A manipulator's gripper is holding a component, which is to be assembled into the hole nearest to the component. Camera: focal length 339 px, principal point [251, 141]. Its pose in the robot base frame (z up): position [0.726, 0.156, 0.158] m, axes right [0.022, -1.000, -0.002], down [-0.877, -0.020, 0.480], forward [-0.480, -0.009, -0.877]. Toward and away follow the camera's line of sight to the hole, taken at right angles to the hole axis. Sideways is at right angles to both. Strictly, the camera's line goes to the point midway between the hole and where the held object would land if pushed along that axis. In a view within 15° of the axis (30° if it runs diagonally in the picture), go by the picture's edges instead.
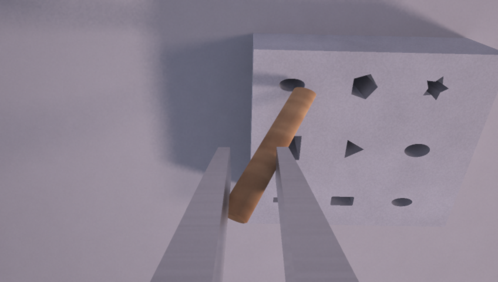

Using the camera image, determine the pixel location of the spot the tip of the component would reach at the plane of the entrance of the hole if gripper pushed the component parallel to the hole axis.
[304, 87]
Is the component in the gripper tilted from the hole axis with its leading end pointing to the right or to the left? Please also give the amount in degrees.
right, 33.1°
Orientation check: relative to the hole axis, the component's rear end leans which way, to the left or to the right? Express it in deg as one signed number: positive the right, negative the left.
-33.1
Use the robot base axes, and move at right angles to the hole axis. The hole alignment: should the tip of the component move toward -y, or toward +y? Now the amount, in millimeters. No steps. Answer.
+y, 4.9 mm
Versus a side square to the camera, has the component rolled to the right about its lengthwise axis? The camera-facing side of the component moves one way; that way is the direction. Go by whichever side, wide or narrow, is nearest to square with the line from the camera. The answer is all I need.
no
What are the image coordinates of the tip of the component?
[305, 91]
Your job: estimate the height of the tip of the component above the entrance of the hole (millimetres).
4.1 mm
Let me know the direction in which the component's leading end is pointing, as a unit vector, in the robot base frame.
[0.36, -0.44, -0.82]
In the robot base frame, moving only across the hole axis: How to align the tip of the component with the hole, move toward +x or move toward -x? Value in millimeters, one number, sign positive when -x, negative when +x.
-0.9
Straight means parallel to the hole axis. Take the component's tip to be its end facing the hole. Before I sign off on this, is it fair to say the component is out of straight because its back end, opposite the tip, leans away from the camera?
Yes
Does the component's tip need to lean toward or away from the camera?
It needs to lean away from the camera.
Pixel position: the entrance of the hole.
[291, 85]
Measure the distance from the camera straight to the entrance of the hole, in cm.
13.6 cm
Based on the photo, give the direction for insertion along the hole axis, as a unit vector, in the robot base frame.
[0.00, 0.00, -1.00]
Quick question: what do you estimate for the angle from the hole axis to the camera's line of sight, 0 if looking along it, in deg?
20.4°
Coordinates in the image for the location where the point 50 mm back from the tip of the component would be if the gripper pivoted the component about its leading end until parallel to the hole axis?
[333, 160]
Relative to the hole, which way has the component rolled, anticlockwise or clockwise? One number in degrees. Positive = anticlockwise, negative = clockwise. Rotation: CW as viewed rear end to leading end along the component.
+1.8
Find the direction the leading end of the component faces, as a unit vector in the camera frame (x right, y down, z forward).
[0.45, -0.70, 0.55]
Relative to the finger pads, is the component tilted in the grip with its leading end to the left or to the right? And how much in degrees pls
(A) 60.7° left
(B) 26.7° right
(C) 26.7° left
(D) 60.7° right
B
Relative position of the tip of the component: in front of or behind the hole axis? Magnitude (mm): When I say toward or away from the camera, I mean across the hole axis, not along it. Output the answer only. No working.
behind, 2.7 mm
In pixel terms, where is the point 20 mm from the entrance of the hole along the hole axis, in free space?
[297, 104]
